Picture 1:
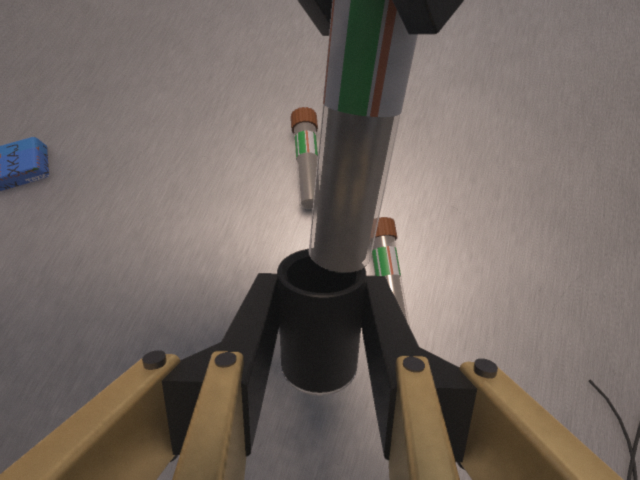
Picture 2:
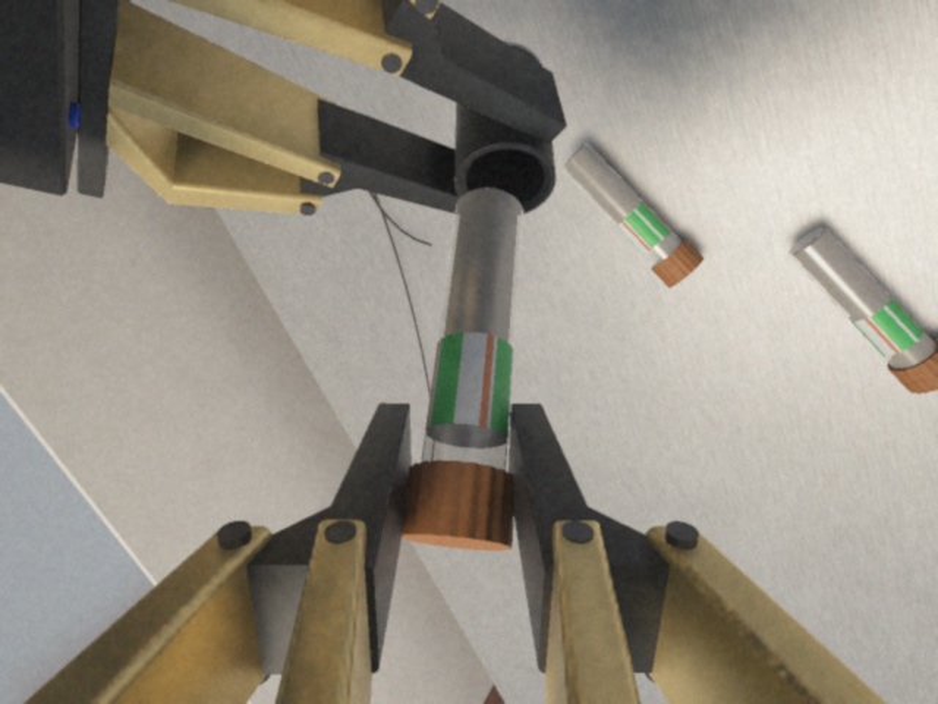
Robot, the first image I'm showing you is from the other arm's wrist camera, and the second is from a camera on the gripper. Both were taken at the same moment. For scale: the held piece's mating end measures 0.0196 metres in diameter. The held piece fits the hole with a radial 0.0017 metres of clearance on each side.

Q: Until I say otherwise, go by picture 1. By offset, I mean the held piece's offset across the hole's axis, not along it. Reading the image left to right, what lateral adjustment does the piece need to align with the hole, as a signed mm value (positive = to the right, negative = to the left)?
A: -5 mm

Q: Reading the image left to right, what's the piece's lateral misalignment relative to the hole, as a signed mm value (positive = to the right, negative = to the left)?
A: +5 mm

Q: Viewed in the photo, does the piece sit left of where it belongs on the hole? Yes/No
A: No

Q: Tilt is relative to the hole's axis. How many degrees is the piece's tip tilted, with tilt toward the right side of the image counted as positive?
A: -4.5°

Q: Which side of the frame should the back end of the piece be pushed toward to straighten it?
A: Left

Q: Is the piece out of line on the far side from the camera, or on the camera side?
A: On the camera side, 2 mm.

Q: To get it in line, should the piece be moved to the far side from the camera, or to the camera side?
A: To the far side from the camera, 2 mm.

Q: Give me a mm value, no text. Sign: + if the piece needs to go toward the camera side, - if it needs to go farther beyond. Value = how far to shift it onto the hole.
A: -2

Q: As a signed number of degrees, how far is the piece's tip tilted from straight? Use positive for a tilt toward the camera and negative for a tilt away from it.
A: -3.7°
